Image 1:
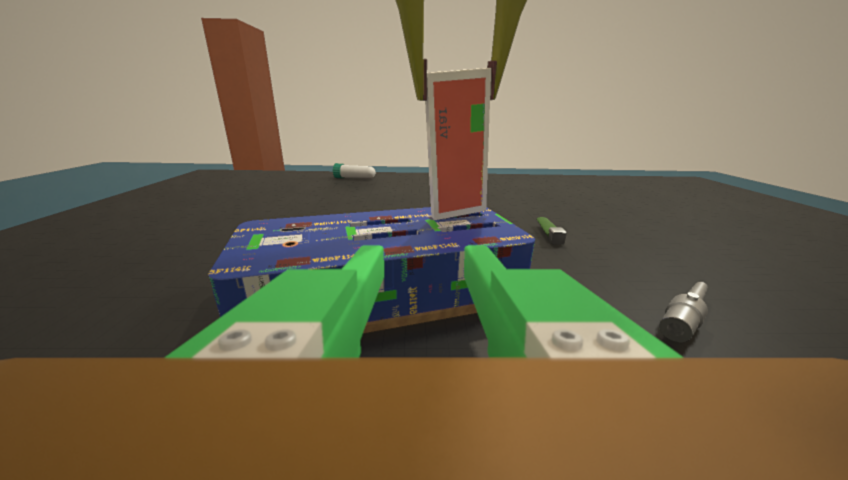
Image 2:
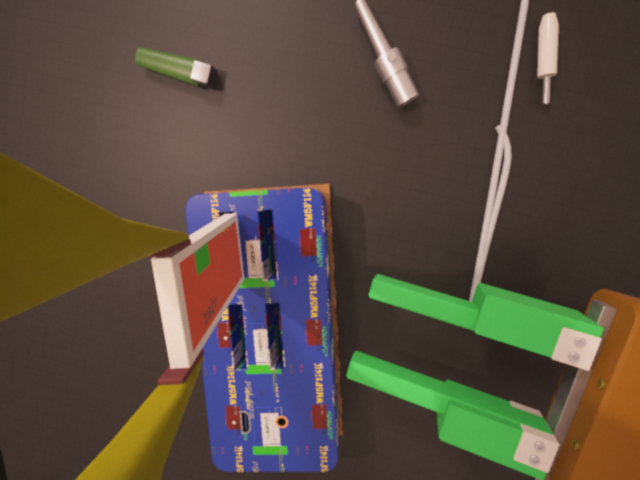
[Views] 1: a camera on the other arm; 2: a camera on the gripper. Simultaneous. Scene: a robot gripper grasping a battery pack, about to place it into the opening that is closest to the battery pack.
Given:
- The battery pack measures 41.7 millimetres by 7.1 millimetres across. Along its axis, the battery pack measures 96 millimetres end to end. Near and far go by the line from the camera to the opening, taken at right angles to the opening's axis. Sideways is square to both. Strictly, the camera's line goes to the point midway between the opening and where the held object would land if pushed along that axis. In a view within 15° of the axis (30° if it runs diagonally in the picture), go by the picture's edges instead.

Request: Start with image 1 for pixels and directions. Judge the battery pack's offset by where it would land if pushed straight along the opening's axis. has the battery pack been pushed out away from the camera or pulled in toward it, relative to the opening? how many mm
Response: pulled in toward the camera, 4.2 mm
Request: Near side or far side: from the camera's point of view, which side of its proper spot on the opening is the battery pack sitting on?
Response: Near side
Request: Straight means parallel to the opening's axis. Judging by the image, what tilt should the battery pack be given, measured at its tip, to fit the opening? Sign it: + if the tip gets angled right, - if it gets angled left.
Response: -4°
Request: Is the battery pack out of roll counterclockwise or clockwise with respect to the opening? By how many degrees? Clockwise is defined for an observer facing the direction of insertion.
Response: 0°
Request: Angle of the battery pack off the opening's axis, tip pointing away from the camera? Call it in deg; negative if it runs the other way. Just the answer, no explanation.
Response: 6
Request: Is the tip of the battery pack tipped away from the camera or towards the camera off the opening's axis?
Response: Away
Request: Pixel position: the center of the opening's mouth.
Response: (456, 215)
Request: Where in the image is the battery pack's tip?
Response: (459, 213)
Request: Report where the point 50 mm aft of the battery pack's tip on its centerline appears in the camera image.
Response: (458, 147)
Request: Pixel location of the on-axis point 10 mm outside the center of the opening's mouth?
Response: (456, 203)
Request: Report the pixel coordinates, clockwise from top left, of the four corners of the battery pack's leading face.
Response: (431, 216), (482, 207), (486, 210), (434, 220)
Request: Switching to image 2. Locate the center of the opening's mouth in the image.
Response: (229, 247)
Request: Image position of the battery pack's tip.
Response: (235, 247)
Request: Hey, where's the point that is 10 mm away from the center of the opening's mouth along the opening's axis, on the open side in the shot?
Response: (223, 249)
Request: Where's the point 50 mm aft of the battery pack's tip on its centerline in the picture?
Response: (210, 273)
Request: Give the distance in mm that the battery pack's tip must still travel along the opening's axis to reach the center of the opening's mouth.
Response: 3.0 mm
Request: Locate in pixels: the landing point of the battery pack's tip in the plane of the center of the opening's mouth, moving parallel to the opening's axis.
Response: (236, 246)
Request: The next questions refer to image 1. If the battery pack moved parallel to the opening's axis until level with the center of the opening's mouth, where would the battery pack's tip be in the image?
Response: (458, 217)
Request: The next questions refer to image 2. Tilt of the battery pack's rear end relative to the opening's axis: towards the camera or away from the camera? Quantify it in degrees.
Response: Towards, 1°
